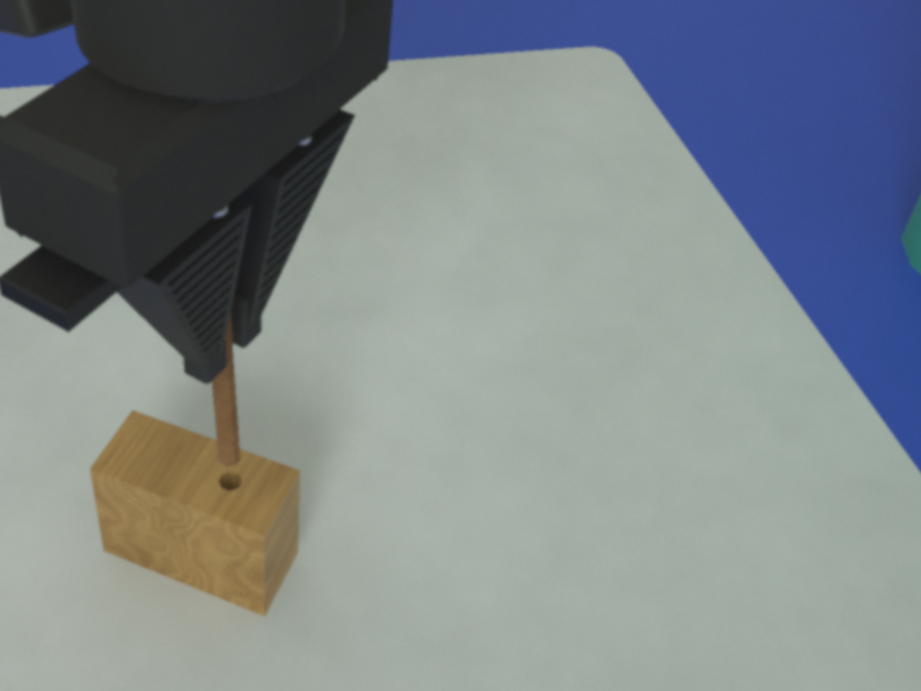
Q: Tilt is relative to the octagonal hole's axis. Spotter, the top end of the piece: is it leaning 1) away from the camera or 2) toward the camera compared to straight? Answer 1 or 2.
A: 2
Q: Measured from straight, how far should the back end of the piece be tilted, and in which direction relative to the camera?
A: 3°, away from the camera
